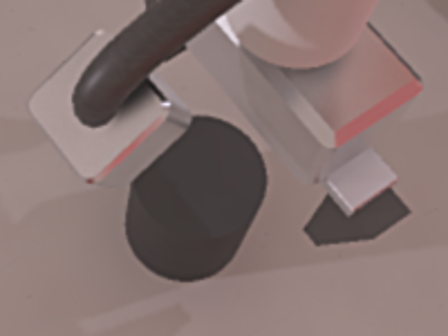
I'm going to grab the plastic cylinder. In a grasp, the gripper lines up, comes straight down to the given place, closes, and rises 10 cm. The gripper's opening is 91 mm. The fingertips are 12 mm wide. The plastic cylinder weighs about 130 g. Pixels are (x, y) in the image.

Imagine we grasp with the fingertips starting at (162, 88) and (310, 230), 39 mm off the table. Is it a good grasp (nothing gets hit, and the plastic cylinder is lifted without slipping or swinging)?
No.
